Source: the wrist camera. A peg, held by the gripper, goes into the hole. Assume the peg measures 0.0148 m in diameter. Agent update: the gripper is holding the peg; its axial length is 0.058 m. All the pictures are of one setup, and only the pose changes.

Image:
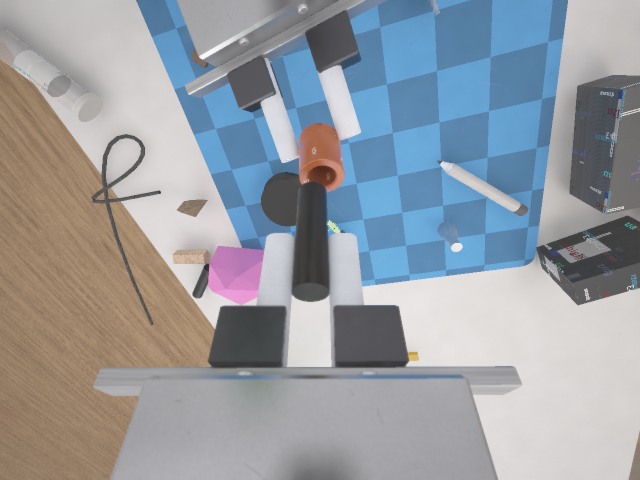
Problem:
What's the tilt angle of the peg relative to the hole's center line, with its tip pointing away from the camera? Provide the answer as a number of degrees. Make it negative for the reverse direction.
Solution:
4

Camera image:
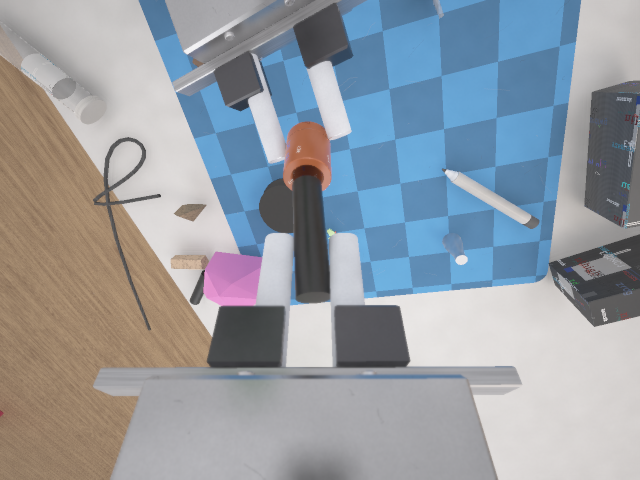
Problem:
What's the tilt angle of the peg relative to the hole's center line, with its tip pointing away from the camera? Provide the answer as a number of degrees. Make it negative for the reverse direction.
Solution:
-8

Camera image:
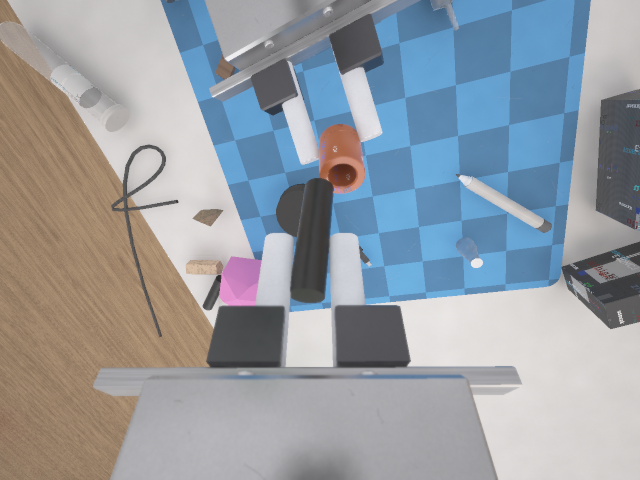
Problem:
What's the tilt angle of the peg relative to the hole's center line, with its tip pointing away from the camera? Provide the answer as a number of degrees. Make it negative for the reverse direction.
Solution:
-6

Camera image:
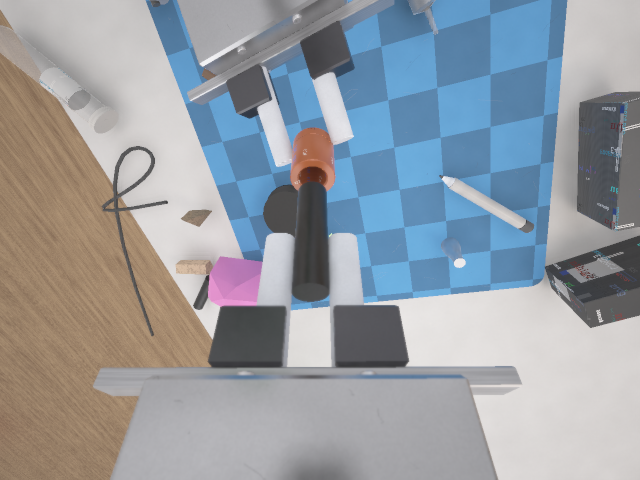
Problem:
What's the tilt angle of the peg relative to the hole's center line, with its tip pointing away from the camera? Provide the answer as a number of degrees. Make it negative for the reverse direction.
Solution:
0

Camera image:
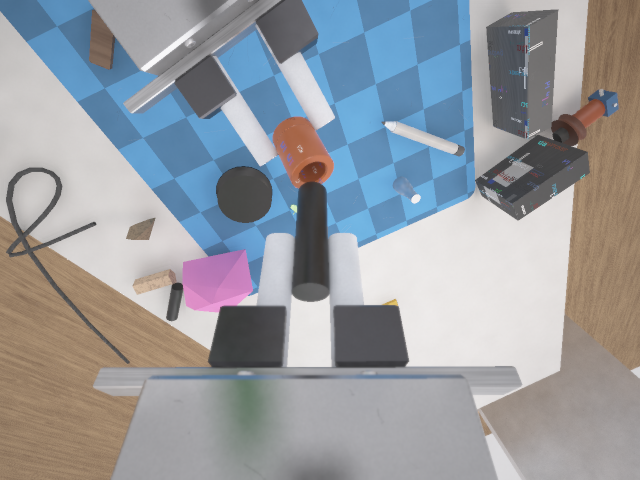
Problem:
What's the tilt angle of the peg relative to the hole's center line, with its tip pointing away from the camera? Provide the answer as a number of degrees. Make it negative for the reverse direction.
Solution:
17

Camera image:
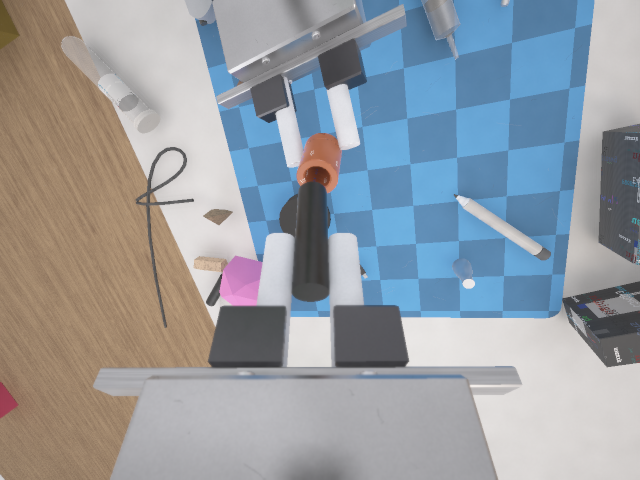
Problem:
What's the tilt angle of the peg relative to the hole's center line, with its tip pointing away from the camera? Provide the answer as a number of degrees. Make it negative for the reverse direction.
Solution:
-2

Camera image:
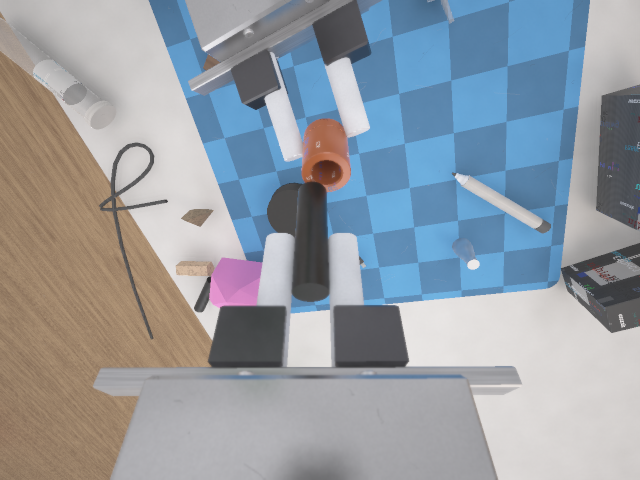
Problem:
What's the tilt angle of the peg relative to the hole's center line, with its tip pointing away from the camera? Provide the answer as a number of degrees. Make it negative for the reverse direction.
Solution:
0

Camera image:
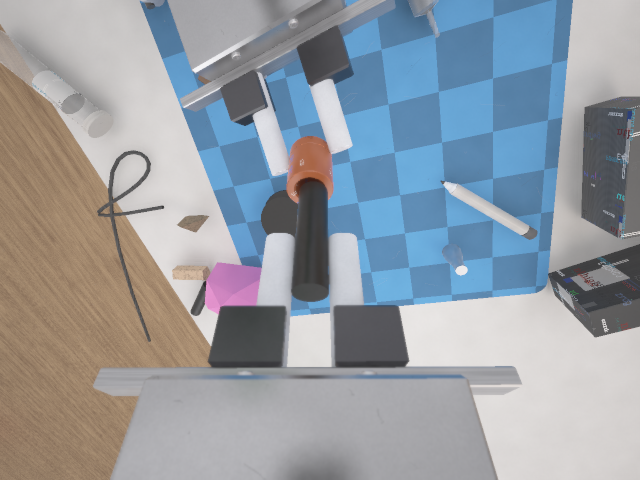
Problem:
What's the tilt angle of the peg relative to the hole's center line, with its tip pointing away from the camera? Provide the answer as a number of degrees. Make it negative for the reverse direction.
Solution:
0
